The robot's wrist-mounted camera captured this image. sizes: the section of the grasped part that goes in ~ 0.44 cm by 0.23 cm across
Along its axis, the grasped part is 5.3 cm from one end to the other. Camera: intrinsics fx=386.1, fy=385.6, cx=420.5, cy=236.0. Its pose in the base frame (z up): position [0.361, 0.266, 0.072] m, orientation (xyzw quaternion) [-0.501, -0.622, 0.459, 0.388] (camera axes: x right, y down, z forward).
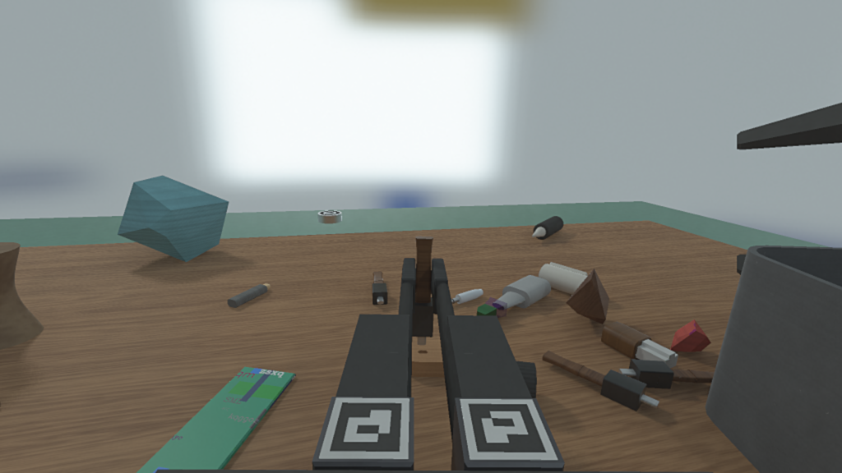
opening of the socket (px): (423, 351)
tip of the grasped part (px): (421, 343)
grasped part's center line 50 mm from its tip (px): (424, 244)
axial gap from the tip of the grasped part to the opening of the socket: 11.8 mm
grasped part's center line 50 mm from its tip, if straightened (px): (424, 244)
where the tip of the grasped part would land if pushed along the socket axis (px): (421, 365)
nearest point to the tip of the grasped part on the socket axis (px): (423, 331)

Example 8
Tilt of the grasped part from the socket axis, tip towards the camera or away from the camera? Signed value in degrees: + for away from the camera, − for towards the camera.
0

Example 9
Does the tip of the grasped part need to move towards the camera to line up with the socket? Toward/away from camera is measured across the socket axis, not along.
no

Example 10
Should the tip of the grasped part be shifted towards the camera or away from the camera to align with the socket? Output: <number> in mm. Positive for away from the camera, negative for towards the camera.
+11.7

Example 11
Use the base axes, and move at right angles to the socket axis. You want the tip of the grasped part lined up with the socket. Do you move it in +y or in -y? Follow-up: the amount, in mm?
-y, 1.3 mm

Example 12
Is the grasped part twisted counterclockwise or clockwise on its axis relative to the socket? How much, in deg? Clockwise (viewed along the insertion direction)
Can't tell exactly from this view: somewhere between 42° clockwise and 7° counterclockwise. A closer look or another angle would help.

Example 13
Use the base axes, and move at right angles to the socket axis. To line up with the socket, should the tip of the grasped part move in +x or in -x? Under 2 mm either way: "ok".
-x

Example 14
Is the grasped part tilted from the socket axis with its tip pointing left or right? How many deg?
0°

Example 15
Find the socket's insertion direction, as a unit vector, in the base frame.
[0.00, 0.00, -1.00]

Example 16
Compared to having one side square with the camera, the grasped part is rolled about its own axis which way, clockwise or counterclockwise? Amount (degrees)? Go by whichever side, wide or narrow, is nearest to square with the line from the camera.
Unclear from this view: probably between 28° clockwise and 22° counterclockwise. A closer look or another angle would help.

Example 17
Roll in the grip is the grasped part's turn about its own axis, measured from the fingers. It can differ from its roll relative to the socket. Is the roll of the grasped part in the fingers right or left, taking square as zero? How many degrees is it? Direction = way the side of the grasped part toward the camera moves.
Hard to tell from this view: somewhere between 27° left and 22° right. I'd look again from closer, or from another side.

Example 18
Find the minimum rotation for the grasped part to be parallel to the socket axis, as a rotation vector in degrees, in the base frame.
[0, 0, 0]

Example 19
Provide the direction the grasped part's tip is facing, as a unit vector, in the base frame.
[0.00, 0.00, -1.00]
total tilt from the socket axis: 0°
